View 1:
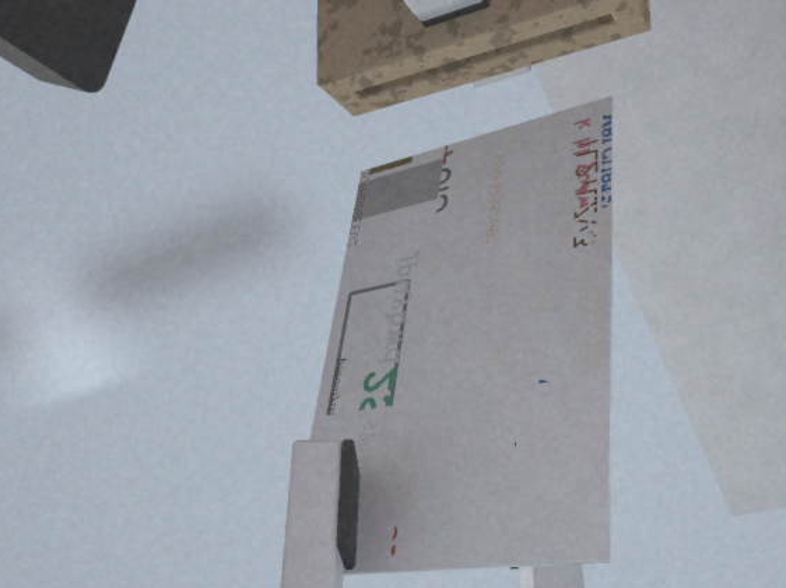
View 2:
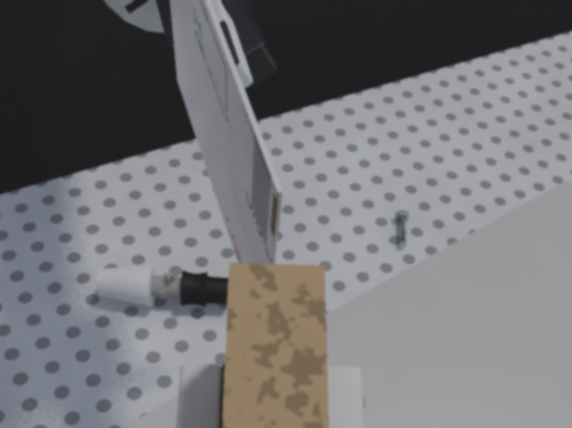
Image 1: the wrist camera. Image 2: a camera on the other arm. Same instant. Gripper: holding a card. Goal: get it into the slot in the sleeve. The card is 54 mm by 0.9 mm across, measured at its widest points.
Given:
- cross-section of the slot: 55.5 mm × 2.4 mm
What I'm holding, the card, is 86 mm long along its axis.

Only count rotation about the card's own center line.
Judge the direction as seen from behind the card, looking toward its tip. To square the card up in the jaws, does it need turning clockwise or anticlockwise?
clockwise
